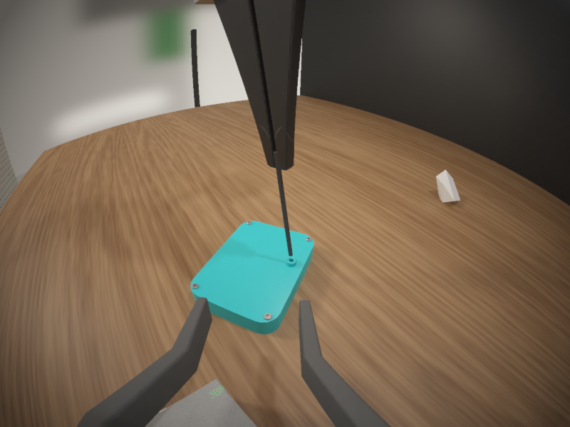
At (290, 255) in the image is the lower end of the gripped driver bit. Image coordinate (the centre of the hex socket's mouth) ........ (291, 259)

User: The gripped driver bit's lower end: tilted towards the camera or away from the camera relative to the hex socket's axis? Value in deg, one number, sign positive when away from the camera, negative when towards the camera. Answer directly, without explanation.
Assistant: -3

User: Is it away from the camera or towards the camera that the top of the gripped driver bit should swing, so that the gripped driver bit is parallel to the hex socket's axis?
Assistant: towards

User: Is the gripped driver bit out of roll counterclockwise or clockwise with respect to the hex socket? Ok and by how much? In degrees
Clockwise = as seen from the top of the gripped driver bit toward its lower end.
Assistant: Unclear from this view: somewhere between 67° clockwise and 7° counterclockwise. I'd look again from closer, or from another side.

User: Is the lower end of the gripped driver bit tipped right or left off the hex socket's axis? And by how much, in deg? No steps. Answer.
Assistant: right, 9°

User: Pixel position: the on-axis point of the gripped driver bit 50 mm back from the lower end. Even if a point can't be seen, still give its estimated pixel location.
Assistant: (281, 188)

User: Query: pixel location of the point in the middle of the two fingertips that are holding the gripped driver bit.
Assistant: (280, 167)

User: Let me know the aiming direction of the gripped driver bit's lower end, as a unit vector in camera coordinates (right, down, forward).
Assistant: [0.12, 0.85, 0.51]

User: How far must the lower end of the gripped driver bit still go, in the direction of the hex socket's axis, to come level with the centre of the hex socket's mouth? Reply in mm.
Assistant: 4.4 mm

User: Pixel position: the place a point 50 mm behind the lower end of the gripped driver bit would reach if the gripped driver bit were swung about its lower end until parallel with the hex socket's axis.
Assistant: (294, 190)

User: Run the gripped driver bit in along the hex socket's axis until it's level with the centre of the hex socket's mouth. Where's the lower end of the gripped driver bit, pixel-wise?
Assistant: (290, 259)

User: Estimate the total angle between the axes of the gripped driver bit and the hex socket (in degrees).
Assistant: 9°
